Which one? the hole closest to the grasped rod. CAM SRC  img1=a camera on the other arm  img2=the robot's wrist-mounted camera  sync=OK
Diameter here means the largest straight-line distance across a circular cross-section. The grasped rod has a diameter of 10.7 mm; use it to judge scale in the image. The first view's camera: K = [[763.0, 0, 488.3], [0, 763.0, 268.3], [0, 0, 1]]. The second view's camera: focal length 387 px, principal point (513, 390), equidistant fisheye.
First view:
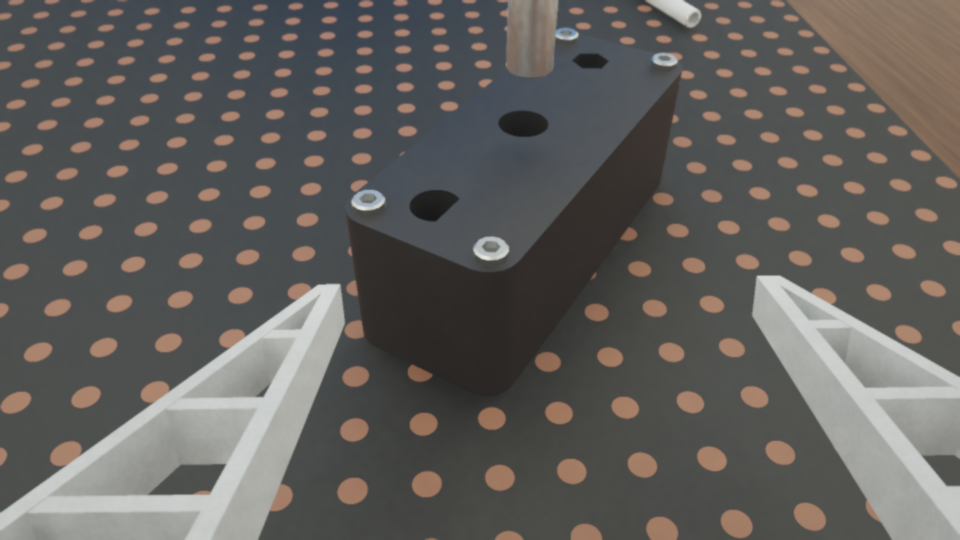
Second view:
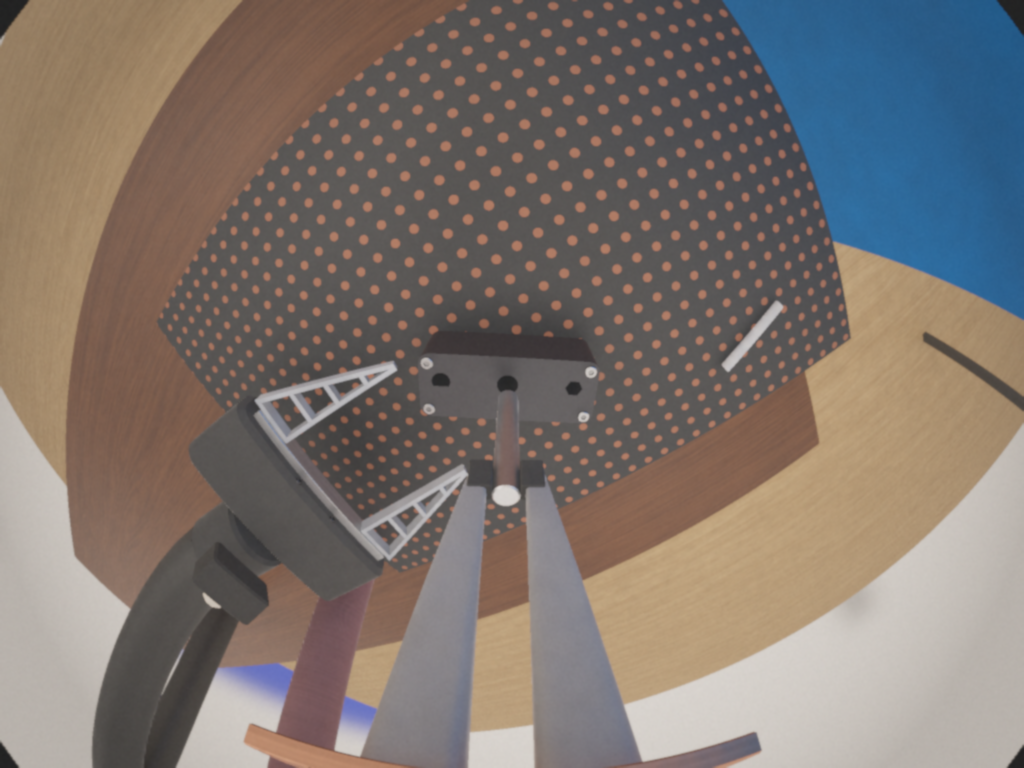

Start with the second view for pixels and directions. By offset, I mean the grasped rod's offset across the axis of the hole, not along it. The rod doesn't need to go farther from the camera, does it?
No, it doesn't.
